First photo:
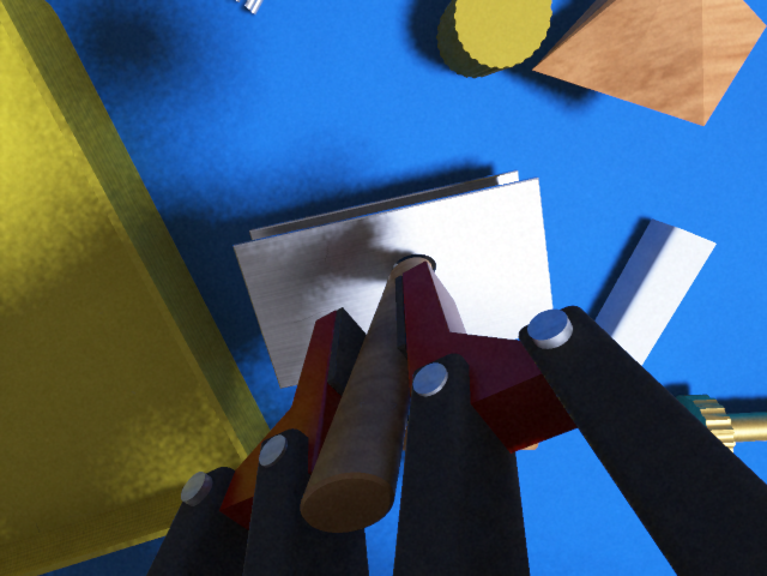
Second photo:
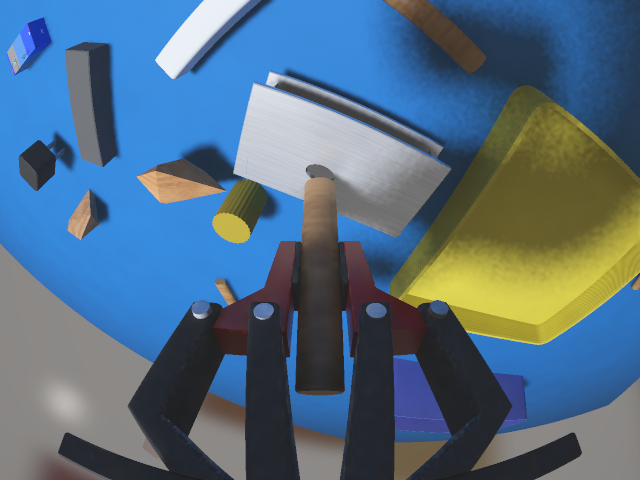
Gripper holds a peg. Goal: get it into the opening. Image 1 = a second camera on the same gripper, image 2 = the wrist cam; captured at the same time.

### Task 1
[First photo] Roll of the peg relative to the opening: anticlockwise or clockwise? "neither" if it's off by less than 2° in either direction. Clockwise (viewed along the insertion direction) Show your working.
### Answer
Across its tip, its midline runs from (403, 262) to (417, 284)
Matched to the opening, that would run from (407, 260) to (413, 286)
So it's rolled about 20° anticlockwise
=> anticlockwise
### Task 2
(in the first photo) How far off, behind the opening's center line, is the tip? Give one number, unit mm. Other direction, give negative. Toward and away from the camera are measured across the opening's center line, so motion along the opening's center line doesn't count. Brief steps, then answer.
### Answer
The first photo: tip at (410, 273), opening at (414, 269)
The second photo: tip at (320, 184), opening at (320, 173)
Let g be the gap along the axis, d the offset away from the first photo's camera, and s the offset to the right in the first photo
s ≈ -1.3 mm
In the first photo it looks 0.8 mm out along the axis: 0.31 g + 0.95 d + 0.02 s = 0.8
In the second photo it looks 4.0 mm out along the axis: 0.57 g - 0.82 d - 0.02 s = 4.0
Solving: g = 5.6 mm, d = -1.0 mm
=> -1.0
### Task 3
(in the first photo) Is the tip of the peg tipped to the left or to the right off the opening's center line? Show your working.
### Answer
Tip at (410, 273)
50 mm back along its center line: (379, 383)
If it were straight, that would be at (437, 372)
The difference has a component of 58.6 px to the left
At about 6.48 px/mm, that's 58.6 / 6.48 = 9.0 mm
Its tail end leans asin(9.0 / 50) = 10° that way, so its tip points to the right
=> right
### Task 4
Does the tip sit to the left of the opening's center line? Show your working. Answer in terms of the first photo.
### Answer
Tip at (410, 273), opening at (414, 269)
Gap along the axis ≈ 5.6 mm
Pushed straight in, it lands at (408, 267)
Its miss has a component of 4.8 px to the left
Scale that way ≈ 3.83 px/mm
Offset = 4.8 / 3.83 = 1.3 mm
=> yes
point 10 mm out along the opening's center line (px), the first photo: (417, 281)
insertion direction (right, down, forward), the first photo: [-0.03, -0.33, 0.94]
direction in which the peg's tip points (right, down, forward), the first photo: [0.14, -0.36, 0.92]
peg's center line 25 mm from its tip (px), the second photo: (320, 233)
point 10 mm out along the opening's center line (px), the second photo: (315, 188)
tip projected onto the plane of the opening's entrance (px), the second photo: (322, 176)
